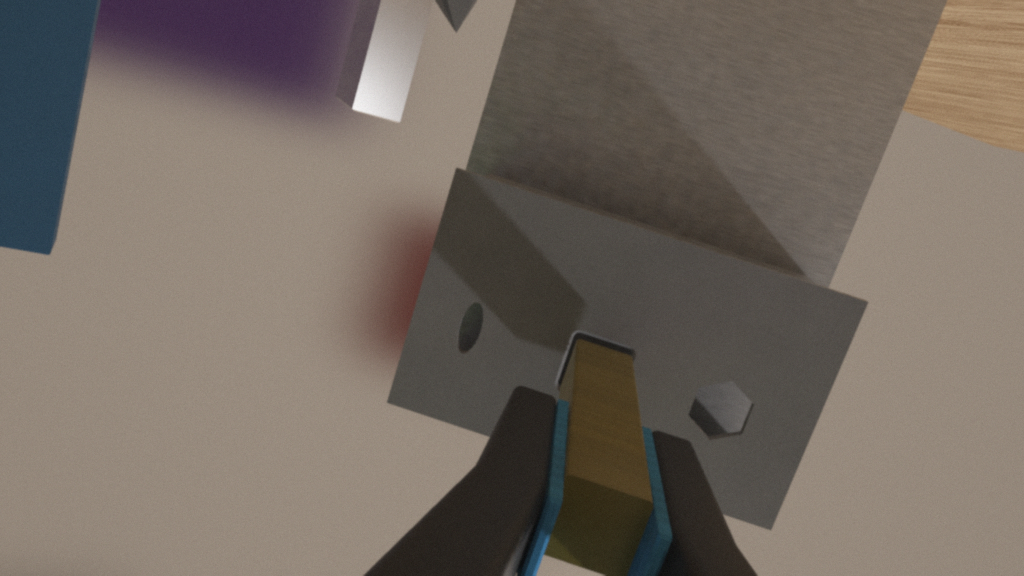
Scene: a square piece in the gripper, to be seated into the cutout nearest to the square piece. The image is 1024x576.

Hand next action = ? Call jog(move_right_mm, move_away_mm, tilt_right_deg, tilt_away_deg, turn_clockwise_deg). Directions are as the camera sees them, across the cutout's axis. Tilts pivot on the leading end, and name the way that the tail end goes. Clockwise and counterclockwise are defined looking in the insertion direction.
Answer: jog(-0.2, 0.1, 0, 0, 0)
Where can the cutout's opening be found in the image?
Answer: (594, 369)
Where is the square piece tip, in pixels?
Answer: (596, 374)
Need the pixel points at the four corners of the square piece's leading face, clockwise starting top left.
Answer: (577, 338), (633, 356), (614, 409), (559, 391)
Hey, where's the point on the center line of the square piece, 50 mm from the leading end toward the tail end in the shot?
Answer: (595, 499)
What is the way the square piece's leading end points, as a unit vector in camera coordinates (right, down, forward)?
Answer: [0.10, -0.21, 0.97]
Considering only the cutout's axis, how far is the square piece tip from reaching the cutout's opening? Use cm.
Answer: 0.32 cm
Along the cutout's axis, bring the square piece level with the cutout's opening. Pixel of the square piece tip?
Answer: (595, 368)
